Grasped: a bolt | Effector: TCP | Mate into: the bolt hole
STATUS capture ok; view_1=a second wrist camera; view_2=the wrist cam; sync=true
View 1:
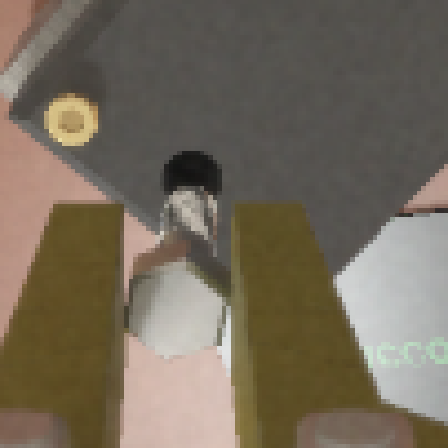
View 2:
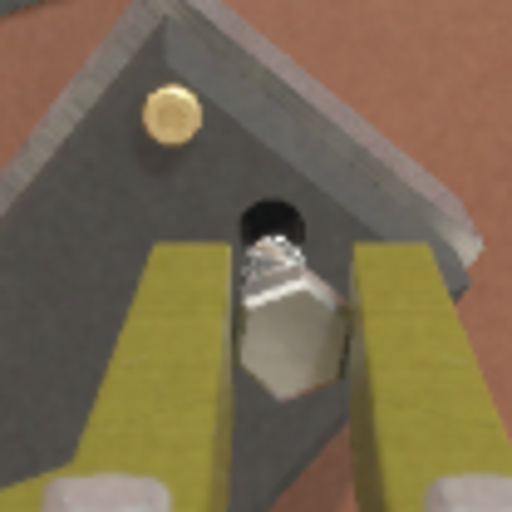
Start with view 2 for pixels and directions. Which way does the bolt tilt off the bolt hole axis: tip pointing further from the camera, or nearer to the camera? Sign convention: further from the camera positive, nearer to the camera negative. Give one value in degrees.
+2
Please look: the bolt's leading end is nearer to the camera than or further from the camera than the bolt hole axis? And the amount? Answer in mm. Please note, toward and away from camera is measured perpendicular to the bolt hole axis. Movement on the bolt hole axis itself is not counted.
0 mm
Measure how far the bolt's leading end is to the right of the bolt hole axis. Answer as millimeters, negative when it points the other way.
0
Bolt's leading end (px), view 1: (191, 211)
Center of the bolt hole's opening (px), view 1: (191, 179)
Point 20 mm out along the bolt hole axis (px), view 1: (187, 247)
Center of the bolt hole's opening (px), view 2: (271, 231)
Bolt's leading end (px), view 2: (273, 266)
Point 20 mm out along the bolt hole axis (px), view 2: (278, 293)
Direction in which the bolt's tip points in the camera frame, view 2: [-0.08, -0.27, 0.96]
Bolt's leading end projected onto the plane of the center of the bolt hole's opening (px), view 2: (269, 234)
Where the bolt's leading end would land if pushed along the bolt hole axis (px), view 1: (193, 176)
